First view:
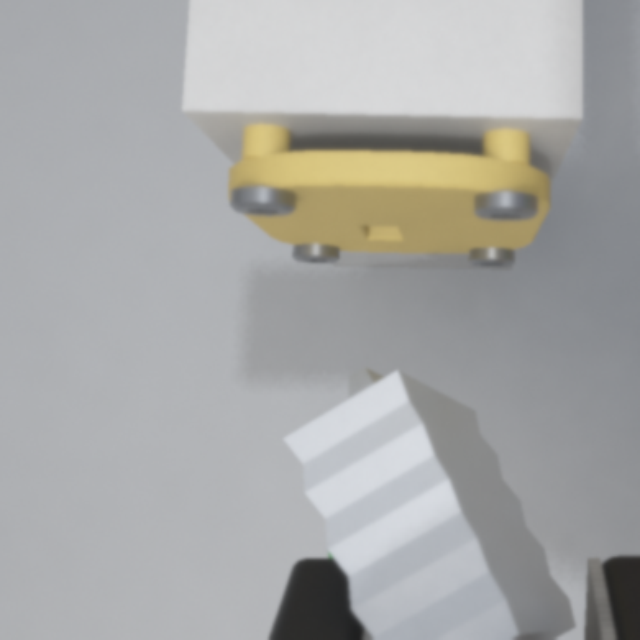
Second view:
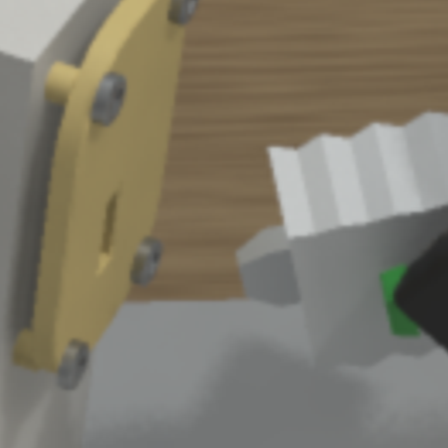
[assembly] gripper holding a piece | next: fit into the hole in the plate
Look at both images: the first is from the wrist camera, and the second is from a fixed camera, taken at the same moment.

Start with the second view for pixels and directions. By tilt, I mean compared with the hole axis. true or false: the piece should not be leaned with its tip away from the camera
false
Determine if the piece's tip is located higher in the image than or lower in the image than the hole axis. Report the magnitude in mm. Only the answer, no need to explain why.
0.2 mm lower
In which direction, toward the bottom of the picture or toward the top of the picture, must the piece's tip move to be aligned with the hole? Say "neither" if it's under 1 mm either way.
neither
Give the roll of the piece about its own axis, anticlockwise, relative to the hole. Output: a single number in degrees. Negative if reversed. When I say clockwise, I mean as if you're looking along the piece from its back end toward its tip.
16
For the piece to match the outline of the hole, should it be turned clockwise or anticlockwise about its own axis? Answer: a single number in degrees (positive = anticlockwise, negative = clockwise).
-16
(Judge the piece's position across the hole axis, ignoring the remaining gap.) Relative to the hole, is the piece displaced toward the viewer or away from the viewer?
Toward the viewer
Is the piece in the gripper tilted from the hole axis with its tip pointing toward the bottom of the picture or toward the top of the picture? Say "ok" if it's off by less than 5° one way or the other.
Down
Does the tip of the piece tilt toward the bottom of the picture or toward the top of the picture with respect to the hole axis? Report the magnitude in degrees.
31° down
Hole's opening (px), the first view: [382, 233]
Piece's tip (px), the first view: [367, 376]
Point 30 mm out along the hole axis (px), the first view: [374, 465]
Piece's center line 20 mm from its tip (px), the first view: [431, 519]
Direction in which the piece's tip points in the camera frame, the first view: [-0.43, -0.79, 0.44]
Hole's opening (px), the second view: [109, 230]
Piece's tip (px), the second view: [240, 274]
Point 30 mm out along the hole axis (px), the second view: [324, 301]
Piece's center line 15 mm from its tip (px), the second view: [355, 250]
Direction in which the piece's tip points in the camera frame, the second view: [-0.96, 0.21, 0.18]
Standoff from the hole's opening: 18.9 mm
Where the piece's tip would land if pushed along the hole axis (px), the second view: [106, 230]
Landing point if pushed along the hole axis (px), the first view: [372, 232]
